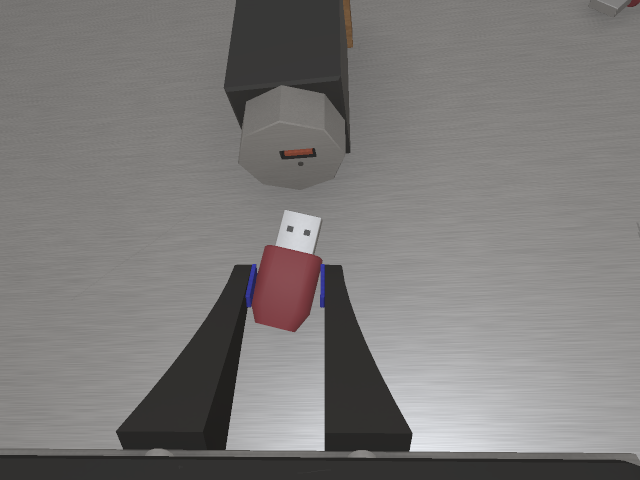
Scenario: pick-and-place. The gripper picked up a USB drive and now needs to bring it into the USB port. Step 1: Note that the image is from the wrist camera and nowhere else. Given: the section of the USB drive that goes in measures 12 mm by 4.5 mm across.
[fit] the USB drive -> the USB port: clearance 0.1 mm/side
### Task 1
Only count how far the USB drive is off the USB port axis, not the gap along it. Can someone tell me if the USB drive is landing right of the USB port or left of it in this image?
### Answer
It's landing right of it.

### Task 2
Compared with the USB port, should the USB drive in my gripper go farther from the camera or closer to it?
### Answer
It should go farther from the camera.

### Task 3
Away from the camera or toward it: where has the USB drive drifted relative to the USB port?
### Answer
Toward it

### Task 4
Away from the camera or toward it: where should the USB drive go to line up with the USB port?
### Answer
Away from it

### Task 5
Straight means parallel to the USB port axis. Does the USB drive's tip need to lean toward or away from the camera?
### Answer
It needs to lean away from the camera.

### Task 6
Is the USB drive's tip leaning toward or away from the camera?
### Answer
It's leaning toward the camera.

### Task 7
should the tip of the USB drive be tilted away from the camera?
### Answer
yes

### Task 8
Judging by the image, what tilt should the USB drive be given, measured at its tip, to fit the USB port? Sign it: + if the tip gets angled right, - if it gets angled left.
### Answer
-12°

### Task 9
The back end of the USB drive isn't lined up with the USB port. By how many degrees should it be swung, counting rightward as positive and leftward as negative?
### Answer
+12°
